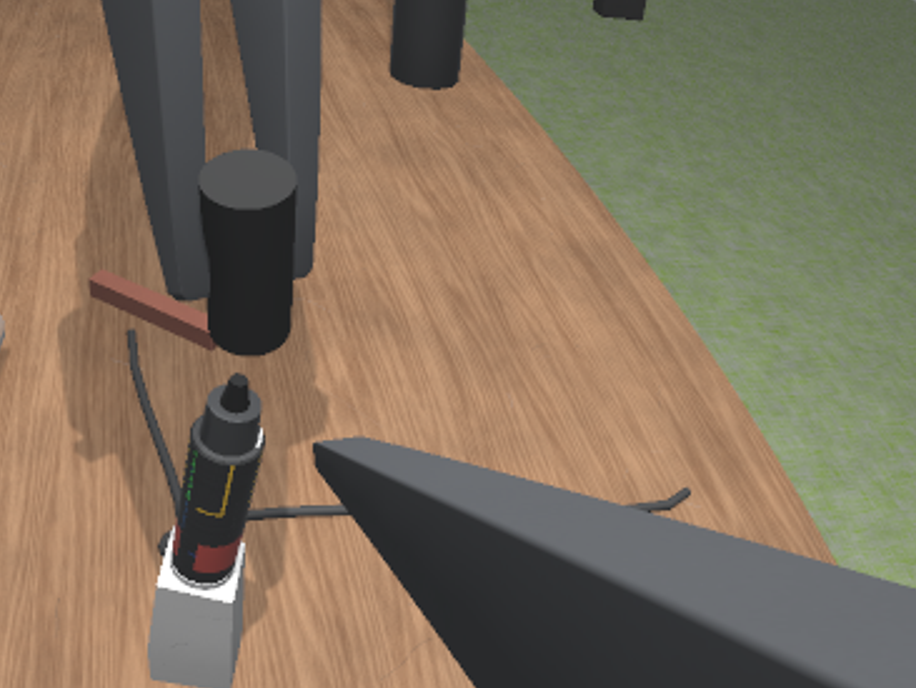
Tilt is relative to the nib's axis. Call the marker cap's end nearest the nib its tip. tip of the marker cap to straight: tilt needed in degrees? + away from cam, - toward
-10°
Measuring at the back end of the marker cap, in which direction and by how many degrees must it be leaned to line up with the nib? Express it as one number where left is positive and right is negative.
-8°
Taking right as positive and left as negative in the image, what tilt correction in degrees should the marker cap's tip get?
-8°
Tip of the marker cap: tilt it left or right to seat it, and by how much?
Left by 8°
